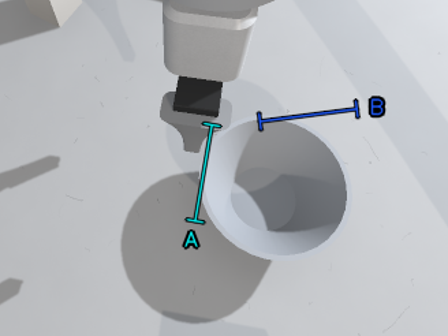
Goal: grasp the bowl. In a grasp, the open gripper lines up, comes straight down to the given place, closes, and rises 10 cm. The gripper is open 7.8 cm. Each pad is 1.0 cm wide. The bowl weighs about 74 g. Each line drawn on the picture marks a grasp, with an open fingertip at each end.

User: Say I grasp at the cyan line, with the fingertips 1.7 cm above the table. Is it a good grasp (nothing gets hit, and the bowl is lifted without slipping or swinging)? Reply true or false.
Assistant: false
